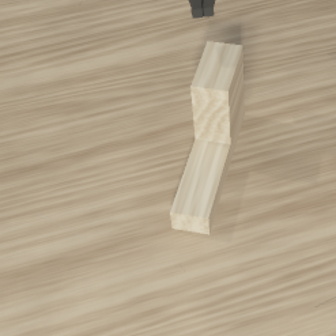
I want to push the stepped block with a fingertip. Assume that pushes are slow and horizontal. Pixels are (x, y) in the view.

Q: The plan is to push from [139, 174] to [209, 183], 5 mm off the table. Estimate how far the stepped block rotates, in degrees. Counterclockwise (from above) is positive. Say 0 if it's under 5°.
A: 25
